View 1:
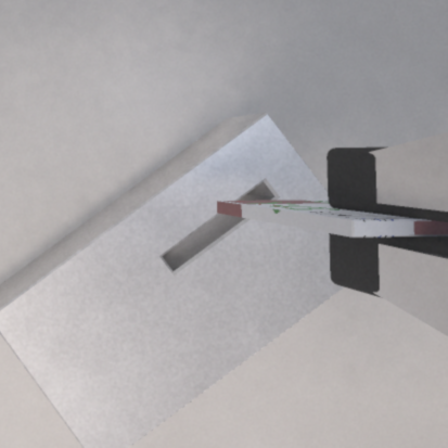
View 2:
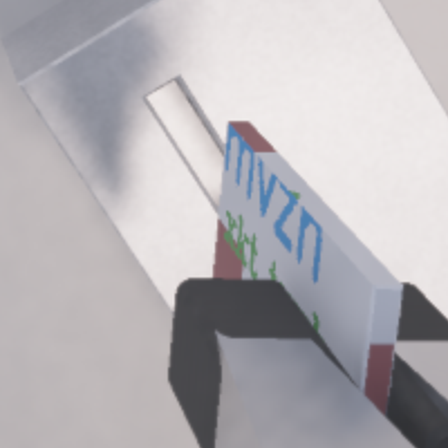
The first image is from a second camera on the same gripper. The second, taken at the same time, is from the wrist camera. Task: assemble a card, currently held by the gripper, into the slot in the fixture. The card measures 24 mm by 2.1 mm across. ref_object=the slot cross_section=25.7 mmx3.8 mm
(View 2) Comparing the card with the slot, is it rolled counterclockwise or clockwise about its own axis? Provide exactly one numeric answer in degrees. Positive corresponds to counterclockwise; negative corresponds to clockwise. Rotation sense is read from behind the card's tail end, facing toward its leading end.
-35
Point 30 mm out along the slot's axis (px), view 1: [318, 244]
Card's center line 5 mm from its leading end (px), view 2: [243, 266]
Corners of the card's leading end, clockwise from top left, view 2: [226, 120], [249, 120], [225, 357], [203, 357]
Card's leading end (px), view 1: [285, 206]
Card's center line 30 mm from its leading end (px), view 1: [436, 225]
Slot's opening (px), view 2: [222, 182]
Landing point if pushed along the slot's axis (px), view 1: [229, 200]
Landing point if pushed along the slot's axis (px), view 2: [177, 162]
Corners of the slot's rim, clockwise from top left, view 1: [162, 256], [265, 181], [276, 196], [174, 272]
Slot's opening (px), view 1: [219, 226]
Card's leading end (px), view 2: [225, 241]
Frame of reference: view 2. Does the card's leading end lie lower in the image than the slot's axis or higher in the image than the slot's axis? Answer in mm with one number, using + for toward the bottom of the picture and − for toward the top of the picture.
-2.3
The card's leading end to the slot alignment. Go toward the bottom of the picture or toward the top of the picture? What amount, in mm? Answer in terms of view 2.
Down, 2.3 mm
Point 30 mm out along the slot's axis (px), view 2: [322, 327]
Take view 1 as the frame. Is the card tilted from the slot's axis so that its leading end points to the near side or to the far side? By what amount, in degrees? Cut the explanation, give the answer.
Near side, 1°
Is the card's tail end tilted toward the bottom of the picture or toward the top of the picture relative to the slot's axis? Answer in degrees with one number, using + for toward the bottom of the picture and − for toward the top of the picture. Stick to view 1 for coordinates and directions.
+1
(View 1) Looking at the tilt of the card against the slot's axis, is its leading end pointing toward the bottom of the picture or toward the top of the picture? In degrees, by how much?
Up, 1°
